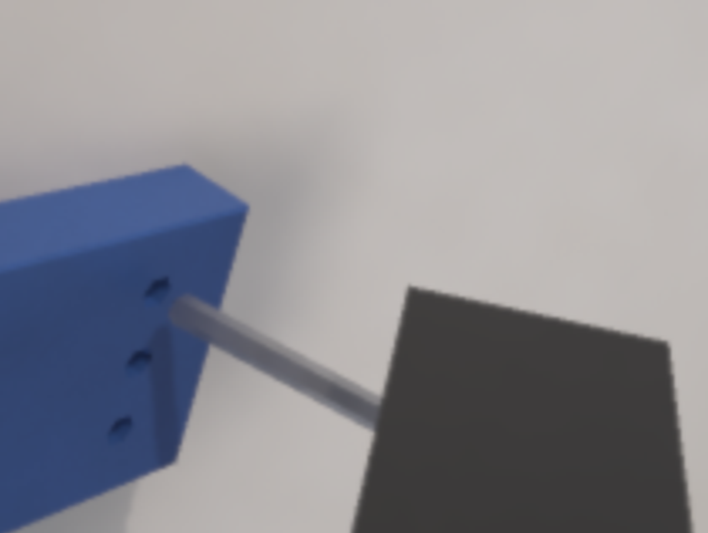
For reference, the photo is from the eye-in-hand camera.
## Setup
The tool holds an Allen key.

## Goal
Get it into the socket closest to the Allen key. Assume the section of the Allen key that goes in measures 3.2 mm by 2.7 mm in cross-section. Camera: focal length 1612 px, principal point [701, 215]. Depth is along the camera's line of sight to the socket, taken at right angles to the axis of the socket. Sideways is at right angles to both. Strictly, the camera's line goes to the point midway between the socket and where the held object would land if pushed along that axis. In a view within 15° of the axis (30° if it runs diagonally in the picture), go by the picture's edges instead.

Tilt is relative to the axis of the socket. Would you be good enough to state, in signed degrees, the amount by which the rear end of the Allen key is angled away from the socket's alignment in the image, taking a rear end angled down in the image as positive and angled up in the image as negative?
-5°
